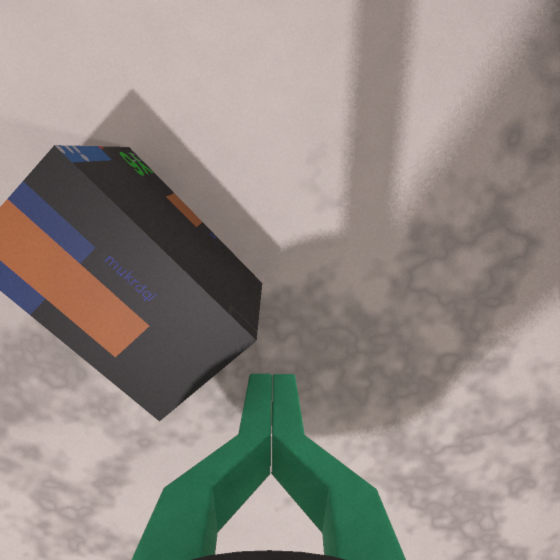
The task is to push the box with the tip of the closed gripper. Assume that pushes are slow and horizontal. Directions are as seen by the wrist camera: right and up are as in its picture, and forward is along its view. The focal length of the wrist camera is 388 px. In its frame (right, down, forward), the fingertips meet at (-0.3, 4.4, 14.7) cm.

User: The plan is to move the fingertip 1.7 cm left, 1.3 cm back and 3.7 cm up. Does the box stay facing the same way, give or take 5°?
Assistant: No.
